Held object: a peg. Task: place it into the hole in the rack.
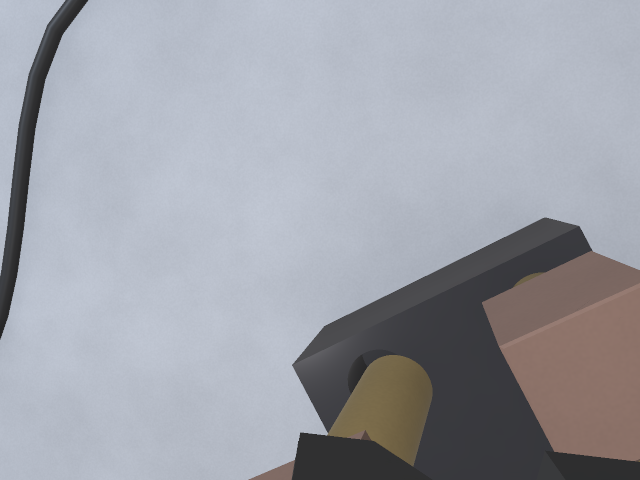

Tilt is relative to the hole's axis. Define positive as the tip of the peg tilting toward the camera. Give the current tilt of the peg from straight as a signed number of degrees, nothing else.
6
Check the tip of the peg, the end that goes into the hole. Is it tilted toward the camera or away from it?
Toward the camera
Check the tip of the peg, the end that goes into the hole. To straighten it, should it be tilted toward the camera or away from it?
Away from it
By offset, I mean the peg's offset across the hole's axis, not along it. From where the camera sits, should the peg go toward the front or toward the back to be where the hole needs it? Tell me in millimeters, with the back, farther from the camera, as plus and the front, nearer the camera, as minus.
+3.7 mm
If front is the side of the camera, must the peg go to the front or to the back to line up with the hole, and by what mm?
To the back, 3.7 mm.
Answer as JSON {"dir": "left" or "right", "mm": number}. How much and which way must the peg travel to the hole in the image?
{"dir": "left", "mm": 4.5}
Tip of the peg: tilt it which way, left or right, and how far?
5° to the left
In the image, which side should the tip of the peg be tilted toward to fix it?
Left
